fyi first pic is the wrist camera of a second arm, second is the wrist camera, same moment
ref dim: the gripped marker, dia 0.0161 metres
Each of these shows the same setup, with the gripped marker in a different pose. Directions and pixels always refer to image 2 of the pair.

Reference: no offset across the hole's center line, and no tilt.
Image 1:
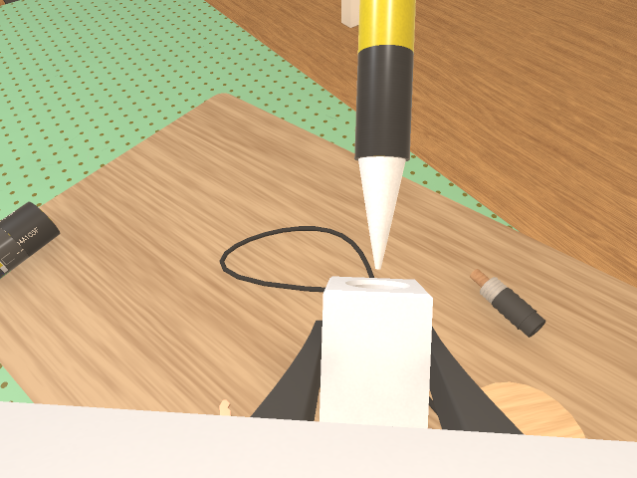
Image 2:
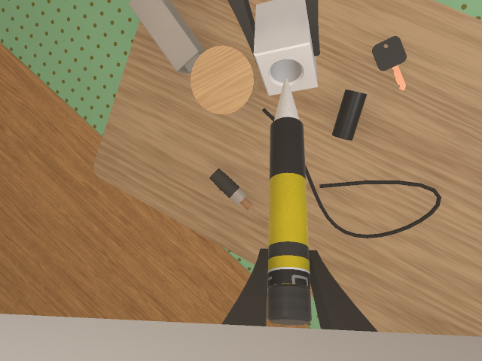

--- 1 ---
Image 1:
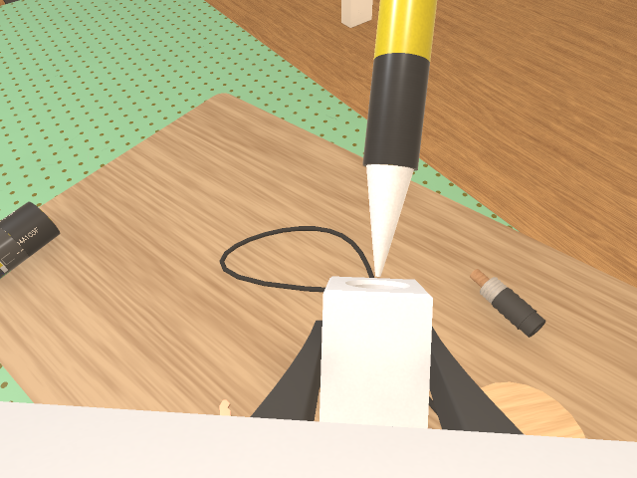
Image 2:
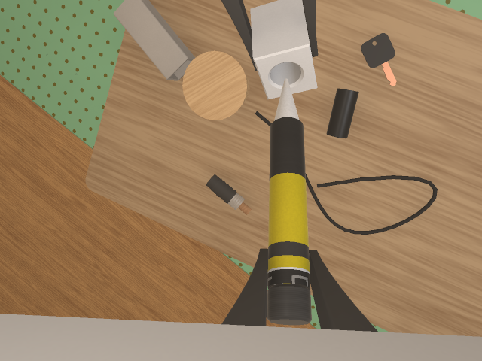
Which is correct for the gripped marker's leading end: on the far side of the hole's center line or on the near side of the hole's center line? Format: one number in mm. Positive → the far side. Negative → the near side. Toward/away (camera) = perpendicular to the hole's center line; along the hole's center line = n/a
0.2
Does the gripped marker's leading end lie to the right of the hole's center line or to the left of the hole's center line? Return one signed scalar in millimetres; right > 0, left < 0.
-0.1
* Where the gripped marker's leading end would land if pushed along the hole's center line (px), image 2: (285, 76)
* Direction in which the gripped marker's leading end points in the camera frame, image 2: [0.05, -0.87, 0.49]
